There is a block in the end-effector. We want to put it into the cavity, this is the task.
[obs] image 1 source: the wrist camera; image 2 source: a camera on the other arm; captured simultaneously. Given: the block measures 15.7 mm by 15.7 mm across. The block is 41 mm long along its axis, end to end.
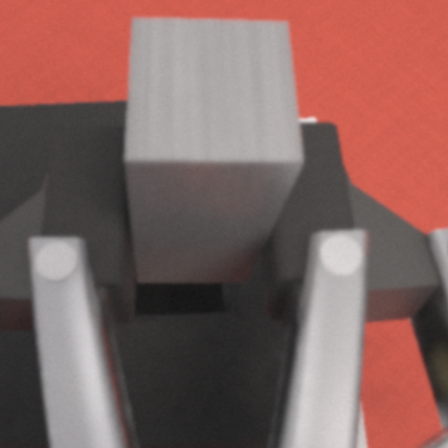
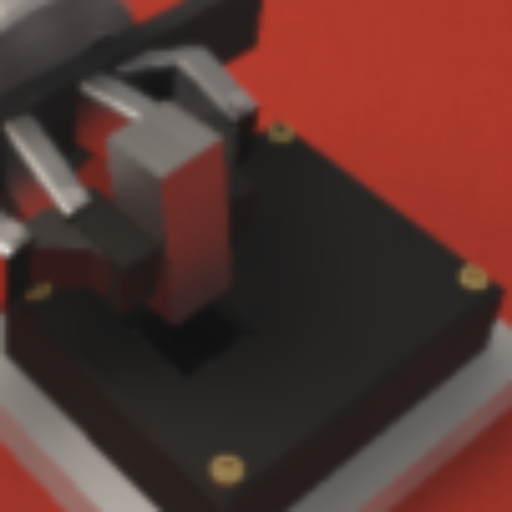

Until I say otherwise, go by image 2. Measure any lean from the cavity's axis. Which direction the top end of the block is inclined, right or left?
It is inclined to the left.

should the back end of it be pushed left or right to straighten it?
right

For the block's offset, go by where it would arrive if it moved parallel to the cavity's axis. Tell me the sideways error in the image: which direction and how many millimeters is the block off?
Left, 3 mm

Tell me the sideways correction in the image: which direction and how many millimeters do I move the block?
Right, 3 mm

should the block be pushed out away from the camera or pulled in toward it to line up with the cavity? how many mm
pushed out away from the camera, 1 mm

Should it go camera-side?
No.

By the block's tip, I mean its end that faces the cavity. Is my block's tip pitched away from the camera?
No.

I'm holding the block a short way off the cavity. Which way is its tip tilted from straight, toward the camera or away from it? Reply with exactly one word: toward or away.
toward
